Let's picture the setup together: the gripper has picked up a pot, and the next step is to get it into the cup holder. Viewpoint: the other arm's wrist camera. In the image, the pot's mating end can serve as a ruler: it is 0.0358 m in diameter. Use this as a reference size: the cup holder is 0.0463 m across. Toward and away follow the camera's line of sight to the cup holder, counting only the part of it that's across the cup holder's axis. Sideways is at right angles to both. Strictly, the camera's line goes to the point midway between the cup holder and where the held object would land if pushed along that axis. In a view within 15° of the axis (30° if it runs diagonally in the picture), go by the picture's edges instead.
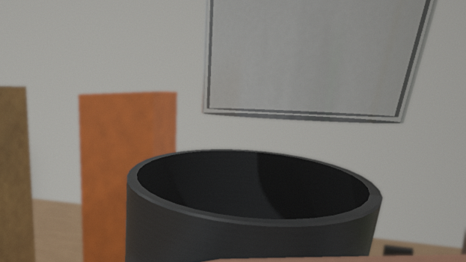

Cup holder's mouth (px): x=245, y=177
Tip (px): x=294, y=117
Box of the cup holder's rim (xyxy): [137, 150, 368, 219]
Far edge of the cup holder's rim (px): x=252, y=151
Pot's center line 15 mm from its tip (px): x=306, y=35
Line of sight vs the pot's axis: 89 deg
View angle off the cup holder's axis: 73 deg
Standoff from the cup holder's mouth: 13.6 mm
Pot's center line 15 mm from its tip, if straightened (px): x=307, y=34
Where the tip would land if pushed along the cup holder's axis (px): x=284, y=183
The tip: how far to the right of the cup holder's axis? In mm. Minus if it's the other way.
7.8
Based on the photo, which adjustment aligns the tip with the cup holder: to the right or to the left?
Left
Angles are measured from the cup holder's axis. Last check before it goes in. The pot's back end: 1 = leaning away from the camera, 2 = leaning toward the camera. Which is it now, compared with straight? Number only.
1
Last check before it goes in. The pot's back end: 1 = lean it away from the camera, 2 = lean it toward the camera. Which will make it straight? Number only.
2
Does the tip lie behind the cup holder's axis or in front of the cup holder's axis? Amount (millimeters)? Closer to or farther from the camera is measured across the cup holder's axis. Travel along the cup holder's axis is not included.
1.4 mm in front
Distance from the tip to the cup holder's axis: 7.9 mm
